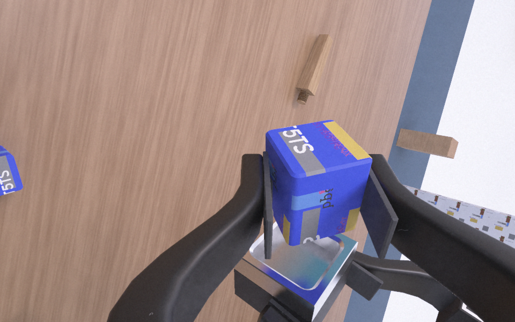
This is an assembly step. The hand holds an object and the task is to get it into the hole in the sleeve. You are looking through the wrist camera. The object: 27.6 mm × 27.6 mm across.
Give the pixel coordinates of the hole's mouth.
(297, 247)
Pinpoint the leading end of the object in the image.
(308, 212)
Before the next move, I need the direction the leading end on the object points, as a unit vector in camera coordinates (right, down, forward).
[0.01, 0.80, 0.60]
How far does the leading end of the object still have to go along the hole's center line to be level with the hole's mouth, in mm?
22.6 mm
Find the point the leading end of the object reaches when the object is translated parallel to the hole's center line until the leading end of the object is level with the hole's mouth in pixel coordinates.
(302, 251)
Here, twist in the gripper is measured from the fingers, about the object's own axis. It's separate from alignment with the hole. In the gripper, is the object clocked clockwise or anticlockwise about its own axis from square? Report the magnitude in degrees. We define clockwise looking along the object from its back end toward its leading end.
17° anticlockwise
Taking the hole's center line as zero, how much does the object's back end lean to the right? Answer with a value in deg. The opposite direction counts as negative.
-1
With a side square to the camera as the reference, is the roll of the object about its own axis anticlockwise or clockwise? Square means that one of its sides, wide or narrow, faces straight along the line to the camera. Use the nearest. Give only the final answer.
anticlockwise
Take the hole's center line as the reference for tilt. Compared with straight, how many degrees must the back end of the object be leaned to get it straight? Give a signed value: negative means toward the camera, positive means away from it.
+3°
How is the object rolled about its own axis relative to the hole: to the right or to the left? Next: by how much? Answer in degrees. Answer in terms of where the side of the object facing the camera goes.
35° left
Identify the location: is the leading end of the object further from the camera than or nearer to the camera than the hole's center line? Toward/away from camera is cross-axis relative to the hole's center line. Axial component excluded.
nearer
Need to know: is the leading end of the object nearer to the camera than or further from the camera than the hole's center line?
nearer
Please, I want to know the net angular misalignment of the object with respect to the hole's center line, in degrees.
3
